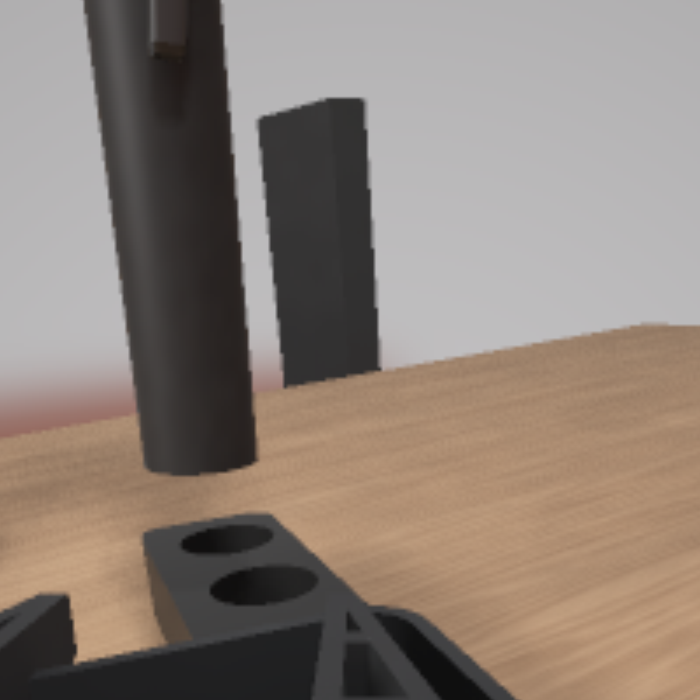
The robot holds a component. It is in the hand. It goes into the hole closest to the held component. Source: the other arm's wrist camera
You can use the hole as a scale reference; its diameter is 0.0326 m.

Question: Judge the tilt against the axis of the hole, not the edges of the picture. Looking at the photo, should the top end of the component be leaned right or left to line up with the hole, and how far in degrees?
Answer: Left, 2°

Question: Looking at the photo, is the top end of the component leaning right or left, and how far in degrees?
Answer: Right, 2°

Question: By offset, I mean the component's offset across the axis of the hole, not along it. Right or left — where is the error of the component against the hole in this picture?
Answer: Left

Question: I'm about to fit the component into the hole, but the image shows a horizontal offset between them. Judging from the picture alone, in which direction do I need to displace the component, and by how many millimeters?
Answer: Right, 12.9 mm.
